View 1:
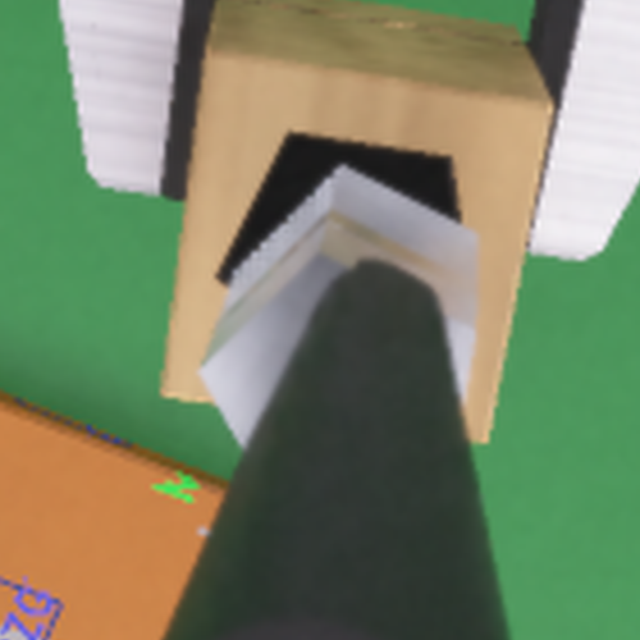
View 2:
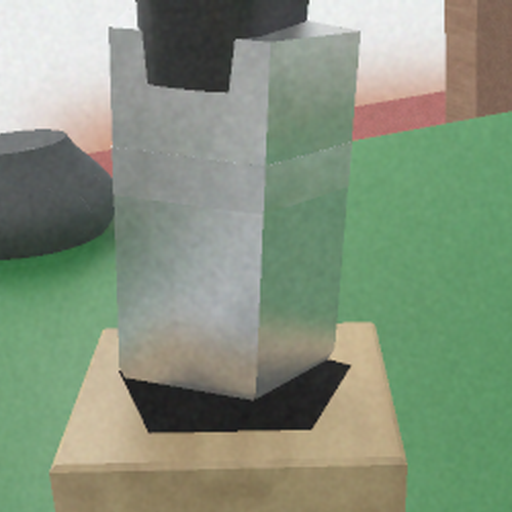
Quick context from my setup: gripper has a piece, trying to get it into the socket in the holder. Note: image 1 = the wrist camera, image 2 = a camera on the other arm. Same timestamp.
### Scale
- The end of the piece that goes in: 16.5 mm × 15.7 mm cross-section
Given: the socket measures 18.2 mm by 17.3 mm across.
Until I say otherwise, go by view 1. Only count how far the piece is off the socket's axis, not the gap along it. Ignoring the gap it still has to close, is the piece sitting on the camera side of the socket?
No
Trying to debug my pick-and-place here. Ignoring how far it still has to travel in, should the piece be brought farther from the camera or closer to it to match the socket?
Closer
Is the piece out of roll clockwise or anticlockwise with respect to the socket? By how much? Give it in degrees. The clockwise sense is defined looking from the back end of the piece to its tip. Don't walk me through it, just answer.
clockwise, 17.3°
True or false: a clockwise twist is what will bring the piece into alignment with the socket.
False
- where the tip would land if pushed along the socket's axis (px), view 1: [363, 279]
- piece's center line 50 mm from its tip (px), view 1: [311, 573]
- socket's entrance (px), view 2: [233, 384]
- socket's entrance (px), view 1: [352, 255]
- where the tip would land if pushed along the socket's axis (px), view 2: [221, 375]
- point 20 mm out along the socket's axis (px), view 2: [219, 105]
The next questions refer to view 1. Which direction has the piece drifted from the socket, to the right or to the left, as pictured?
It has drifted to the right.
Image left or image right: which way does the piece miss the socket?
Image right
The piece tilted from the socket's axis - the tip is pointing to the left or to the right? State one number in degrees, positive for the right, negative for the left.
4.2
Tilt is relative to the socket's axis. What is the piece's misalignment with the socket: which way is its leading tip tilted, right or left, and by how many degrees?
Right, 4.2 degrees
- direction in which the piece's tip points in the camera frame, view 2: [-0.05, 0.86, 0.50]
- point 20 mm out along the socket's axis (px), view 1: [358, 343]
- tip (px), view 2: [220, 354]
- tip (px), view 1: [363, 286]
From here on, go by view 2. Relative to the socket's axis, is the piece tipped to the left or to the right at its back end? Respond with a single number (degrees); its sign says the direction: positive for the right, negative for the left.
4.2
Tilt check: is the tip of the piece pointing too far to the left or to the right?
left
